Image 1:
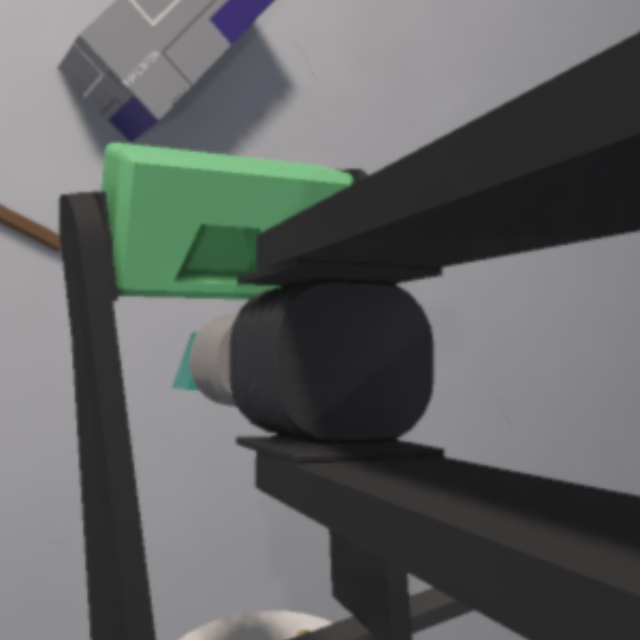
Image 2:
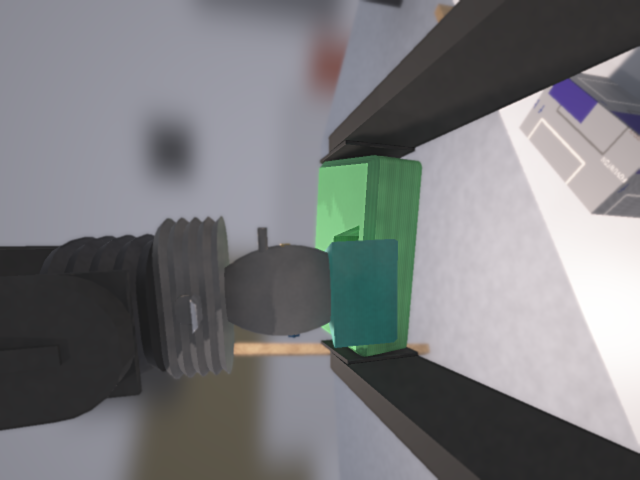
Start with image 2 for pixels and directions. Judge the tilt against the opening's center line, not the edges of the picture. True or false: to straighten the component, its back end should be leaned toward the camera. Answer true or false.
true

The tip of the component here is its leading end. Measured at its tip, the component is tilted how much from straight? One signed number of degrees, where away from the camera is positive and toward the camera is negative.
-21°

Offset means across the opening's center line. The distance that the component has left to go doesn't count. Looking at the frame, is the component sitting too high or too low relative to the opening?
Too low

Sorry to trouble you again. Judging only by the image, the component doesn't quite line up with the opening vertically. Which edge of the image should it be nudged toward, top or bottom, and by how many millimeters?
Top, 6 mm

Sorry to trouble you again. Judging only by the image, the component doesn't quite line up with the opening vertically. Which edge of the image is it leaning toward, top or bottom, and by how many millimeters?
Bottom, 6 mm

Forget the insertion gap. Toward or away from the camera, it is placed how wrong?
Too much toward the camera

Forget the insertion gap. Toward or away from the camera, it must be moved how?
Away from the camera

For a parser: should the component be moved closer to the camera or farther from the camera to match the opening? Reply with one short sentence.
It should be moved farther from the camera.
